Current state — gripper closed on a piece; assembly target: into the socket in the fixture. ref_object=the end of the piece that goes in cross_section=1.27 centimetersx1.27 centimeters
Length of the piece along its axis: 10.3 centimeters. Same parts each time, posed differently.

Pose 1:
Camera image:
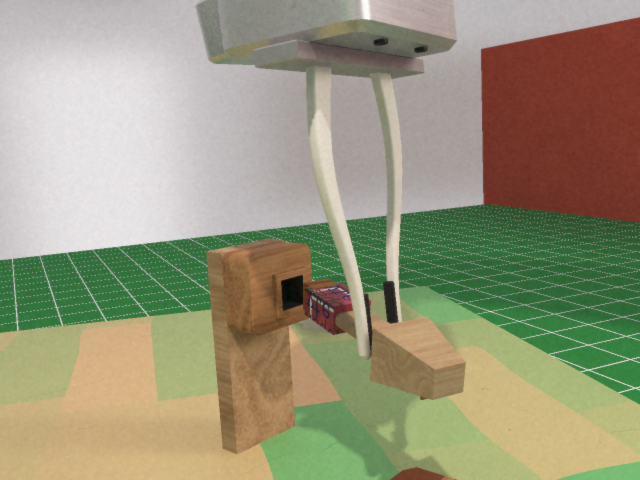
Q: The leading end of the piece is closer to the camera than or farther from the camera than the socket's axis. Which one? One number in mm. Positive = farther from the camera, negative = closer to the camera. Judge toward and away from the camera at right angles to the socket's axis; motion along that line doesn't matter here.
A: 0.8
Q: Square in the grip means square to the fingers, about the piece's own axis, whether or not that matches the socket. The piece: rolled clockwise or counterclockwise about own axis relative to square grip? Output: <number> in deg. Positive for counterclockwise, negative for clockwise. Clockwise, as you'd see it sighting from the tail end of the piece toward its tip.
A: 4
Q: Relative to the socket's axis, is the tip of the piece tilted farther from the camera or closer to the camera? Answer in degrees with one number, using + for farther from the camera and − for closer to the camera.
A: 16
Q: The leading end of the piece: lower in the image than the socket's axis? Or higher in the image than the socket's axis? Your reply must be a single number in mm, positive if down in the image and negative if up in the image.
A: -2.6

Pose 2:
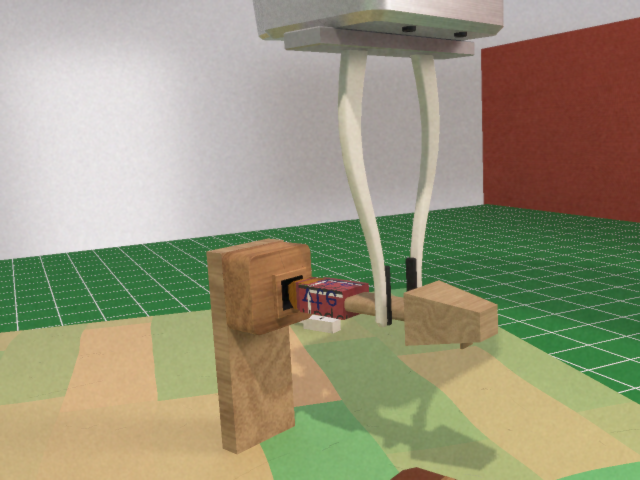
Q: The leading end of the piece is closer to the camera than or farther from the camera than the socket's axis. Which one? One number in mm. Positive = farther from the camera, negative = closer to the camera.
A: 0.2
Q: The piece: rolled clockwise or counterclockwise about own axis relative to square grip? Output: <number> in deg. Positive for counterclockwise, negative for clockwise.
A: 0
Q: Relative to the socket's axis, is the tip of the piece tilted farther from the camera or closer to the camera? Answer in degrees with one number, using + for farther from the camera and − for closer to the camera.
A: 0
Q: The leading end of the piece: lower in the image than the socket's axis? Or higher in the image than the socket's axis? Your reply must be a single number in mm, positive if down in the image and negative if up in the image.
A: -0.8

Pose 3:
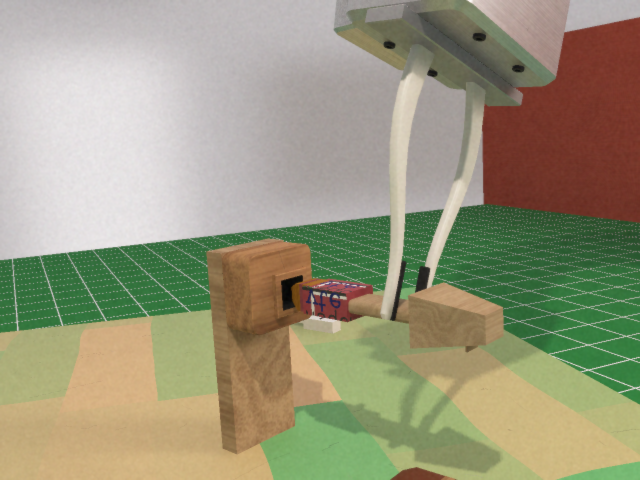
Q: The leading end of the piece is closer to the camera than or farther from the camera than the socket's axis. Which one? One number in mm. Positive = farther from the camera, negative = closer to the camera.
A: -0.1
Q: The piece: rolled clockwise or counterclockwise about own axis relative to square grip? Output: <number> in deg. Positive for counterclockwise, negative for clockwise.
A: 19
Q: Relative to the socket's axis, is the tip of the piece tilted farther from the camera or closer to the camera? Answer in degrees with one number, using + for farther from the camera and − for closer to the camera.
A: 0
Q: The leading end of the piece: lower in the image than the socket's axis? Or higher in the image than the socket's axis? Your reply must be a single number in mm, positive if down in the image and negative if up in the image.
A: -0.3

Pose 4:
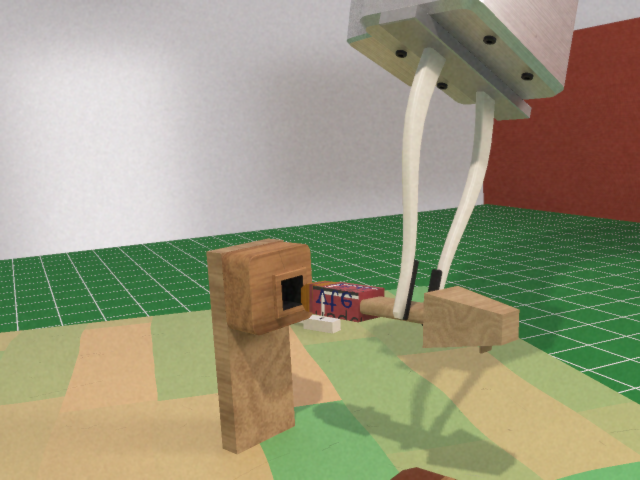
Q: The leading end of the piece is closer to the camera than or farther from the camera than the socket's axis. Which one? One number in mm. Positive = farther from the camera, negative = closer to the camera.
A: 0.2
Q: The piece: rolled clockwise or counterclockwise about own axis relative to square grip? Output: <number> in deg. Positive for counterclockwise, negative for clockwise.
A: 18
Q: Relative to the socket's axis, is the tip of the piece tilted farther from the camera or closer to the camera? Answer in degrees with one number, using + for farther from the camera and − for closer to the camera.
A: -1
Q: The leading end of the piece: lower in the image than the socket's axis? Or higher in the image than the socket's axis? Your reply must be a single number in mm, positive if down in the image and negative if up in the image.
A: -0.2

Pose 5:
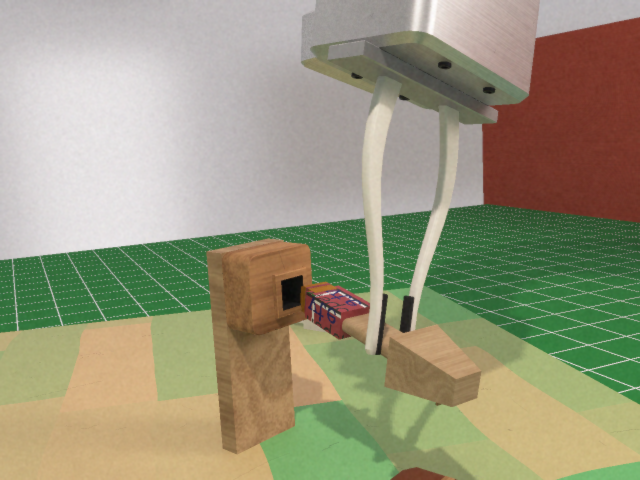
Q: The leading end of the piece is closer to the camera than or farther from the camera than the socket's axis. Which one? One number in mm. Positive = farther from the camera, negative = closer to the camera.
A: 4.7
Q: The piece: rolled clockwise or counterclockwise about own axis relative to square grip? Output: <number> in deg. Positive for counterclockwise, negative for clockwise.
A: 17
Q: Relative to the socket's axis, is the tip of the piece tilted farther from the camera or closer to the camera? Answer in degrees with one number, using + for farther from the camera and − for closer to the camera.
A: 8
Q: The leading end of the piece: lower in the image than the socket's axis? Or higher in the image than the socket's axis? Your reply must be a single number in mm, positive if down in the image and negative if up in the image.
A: -1.3

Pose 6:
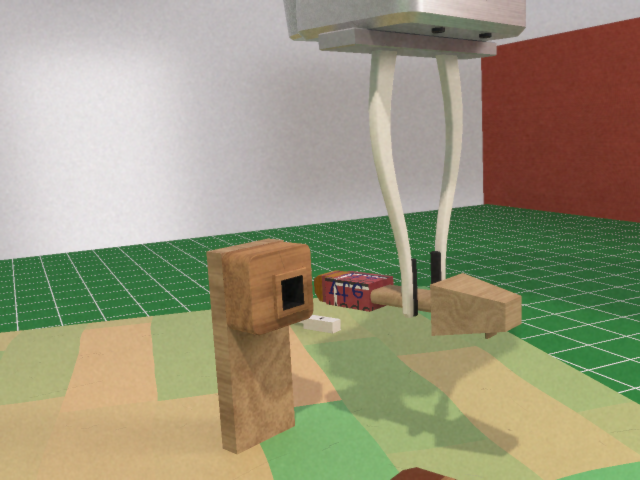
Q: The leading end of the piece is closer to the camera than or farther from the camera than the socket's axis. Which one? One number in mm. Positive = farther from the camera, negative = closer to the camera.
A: 14.8
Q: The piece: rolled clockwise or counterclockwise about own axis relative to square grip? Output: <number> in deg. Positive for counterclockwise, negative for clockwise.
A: 0
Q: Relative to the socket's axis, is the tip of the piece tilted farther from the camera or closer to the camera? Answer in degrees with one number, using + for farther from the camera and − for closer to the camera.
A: 0
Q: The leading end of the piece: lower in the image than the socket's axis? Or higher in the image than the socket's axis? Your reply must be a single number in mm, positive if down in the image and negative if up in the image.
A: -5.9

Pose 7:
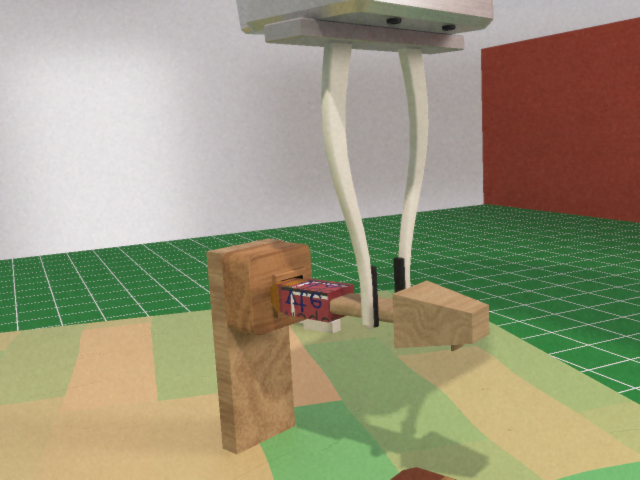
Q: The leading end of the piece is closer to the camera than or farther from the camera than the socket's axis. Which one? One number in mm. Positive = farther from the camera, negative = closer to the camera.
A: -12.6
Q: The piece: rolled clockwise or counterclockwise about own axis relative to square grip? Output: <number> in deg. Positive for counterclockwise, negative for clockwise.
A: 0
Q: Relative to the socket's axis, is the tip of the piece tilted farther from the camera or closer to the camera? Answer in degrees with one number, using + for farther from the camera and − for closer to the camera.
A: -3
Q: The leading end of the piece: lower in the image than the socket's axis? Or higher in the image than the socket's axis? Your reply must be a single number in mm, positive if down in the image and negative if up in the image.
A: 1.5

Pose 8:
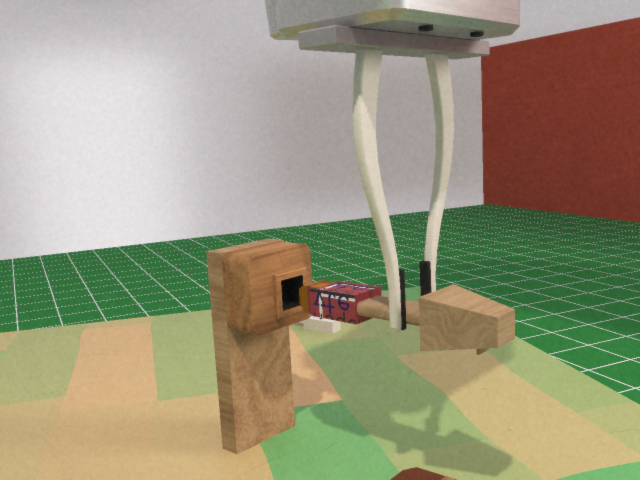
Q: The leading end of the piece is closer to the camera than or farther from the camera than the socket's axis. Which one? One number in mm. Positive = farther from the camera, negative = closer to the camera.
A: 0.0
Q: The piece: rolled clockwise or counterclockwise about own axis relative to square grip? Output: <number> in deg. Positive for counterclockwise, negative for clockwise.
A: 0
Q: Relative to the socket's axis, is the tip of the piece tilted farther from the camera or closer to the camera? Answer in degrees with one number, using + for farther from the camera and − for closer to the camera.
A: 0
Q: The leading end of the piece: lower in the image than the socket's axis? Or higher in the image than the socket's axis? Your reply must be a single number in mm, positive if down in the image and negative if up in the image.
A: 0.0
